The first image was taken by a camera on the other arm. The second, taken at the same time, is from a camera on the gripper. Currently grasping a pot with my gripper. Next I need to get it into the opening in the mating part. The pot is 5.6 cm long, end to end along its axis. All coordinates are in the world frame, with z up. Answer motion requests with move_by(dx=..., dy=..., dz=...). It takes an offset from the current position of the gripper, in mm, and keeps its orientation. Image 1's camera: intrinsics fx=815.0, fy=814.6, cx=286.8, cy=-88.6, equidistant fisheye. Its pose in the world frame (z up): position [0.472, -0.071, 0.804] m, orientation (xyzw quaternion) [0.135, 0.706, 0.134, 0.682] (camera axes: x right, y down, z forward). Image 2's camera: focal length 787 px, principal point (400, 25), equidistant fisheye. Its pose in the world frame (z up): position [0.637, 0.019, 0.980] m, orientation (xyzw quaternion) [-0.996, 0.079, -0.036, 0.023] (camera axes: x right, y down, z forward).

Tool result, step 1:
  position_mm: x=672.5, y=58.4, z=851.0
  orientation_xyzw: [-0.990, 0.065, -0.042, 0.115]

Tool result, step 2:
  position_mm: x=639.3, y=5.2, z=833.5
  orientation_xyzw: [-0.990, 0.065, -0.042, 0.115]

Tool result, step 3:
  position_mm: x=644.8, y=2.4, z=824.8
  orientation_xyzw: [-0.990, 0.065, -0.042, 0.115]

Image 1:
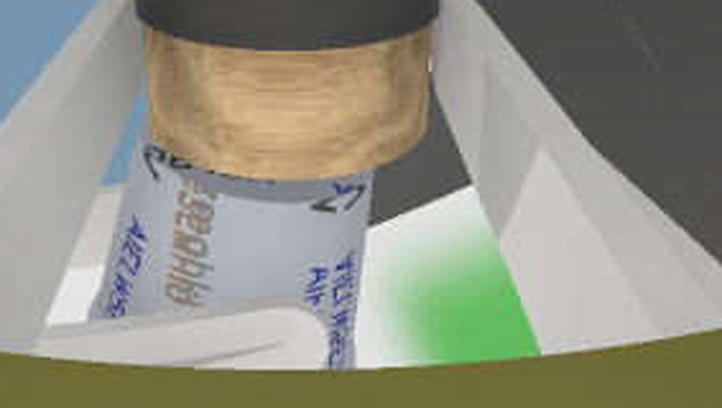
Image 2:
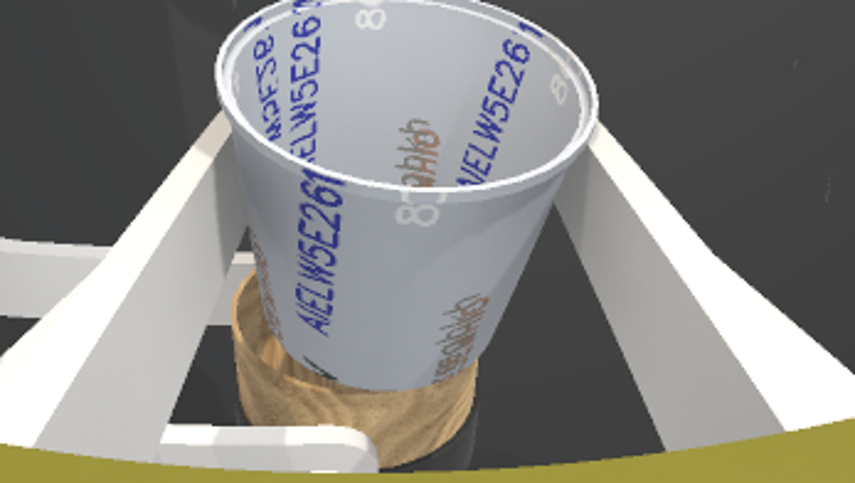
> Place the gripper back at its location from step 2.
move_by(dx=-5.5, dy=2.8, dz=8.7)
